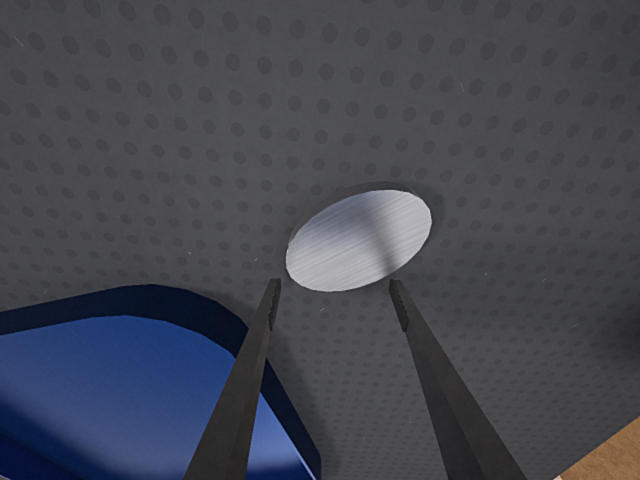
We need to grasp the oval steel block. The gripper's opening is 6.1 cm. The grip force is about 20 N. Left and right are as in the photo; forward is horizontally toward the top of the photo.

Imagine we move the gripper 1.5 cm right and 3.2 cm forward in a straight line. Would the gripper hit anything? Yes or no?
Yes
